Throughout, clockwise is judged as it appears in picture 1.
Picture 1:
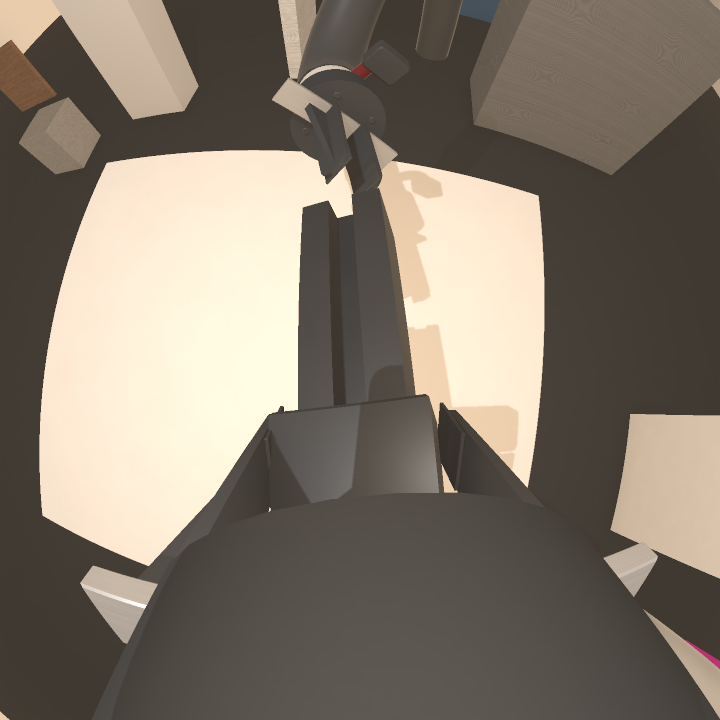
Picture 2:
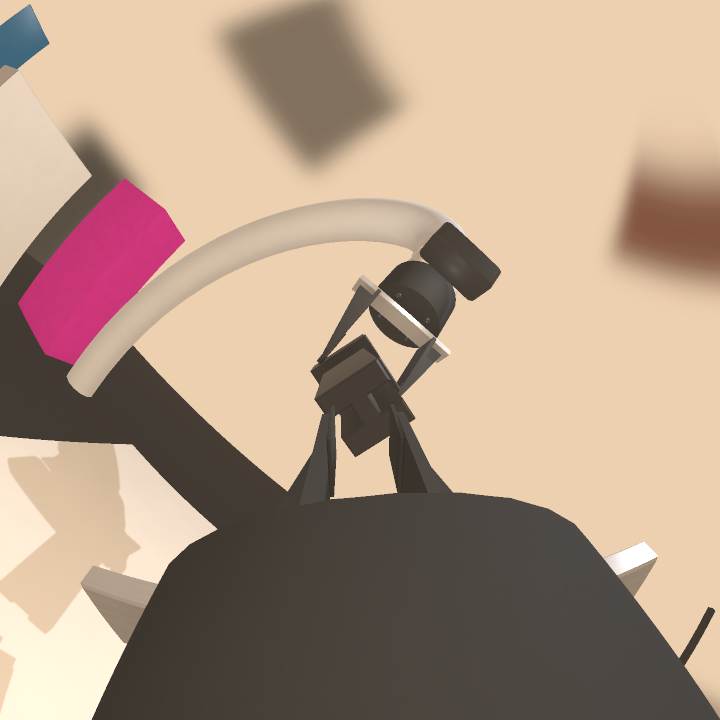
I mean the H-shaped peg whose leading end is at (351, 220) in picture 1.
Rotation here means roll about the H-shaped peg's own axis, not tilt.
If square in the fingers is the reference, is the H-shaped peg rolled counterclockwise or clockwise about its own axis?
counterclockwise
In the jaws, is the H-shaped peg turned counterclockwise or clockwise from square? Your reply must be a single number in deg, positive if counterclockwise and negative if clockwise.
+16
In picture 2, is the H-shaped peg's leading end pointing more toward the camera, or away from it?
toward
